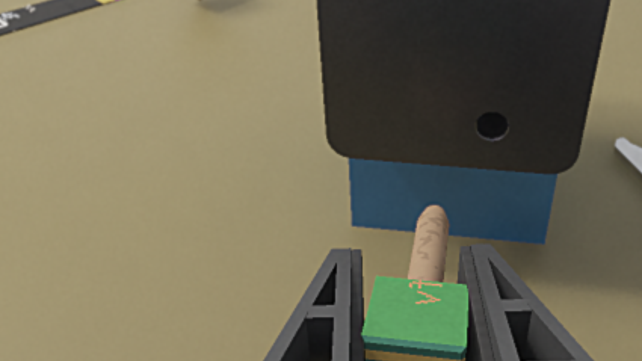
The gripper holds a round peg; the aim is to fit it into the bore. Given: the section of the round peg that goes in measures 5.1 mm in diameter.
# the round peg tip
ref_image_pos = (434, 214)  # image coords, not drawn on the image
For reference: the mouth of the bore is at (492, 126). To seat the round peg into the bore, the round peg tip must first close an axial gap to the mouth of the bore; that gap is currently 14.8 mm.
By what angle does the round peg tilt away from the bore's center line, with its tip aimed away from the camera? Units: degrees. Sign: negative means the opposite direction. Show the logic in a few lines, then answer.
If it were straight, the round peg would be seen about 40° from end-on
It's seen about 33° from end-on
Its rear end leans 40 - 33 = 7° toward the camera, so its tip points away from the camera
Answer: 7
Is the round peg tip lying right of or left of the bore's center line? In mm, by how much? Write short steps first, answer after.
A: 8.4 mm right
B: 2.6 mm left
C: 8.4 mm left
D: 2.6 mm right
Tip at (434, 214), bore at (492, 126)
Gap along the axis ≈ 14.8 mm
Pushed straight in, it lands at (441, 162)
Its miss has a component of 47.2 px left
Scale that way ≈ 5.65 px/mm
Offset = 47.2 / 5.65 = 8.4 mm
Answer: C
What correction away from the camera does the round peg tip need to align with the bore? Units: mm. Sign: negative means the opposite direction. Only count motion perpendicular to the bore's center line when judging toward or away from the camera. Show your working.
Tip at (434, 214), bore at (492, 126)
Gap along the axis ≈ 14.8 mm
Pushed straight in, it lands at (441, 162)
Its miss has a component of 40.2 px away from the camera
Scale that way ≈ 4.68 px/mm
Offset = 40.2 / 4.68 = 8.6 mm
Answer: -8.6
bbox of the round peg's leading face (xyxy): [424, 205, 445, 223]
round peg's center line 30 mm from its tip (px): (416, 344)
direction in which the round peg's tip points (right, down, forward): [0.14, -0.48, 0.87]
